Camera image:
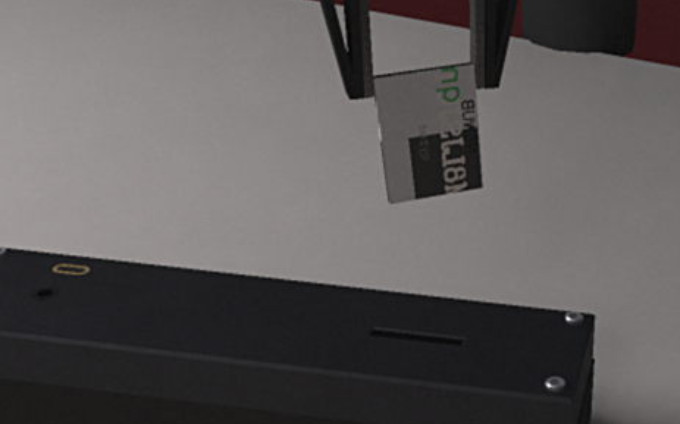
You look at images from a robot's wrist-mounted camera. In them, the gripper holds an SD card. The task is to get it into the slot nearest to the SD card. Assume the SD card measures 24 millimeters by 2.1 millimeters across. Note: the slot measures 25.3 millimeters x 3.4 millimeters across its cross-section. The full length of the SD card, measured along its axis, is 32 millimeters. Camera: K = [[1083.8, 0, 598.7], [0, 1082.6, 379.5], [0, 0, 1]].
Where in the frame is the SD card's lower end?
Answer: [436, 194]
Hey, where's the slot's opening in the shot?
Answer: [417, 336]
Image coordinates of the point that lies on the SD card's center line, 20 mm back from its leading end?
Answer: [428, 118]
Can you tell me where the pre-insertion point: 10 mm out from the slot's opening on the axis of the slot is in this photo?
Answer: [415, 305]
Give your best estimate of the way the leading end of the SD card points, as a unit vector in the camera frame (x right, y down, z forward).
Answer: [0.01, 0.81, 0.59]
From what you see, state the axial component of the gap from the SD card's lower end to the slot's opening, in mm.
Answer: 43.4 mm
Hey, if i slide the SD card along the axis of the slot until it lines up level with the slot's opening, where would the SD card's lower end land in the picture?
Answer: [441, 339]
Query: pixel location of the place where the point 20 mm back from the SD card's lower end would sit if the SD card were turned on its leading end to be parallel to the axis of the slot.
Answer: [433, 118]
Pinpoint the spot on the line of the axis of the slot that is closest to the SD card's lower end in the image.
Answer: [409, 191]
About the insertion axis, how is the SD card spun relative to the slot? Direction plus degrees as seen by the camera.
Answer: CCW 29°
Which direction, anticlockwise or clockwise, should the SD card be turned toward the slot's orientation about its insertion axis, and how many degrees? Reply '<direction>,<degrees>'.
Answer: clockwise,29
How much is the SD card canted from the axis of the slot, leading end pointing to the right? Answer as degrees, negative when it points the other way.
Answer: 3
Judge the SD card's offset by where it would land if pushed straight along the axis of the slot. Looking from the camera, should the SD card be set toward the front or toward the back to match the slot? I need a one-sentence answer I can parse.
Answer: It should be set toward the back.
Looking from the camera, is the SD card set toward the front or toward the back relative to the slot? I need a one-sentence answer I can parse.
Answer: It is set toward the front.
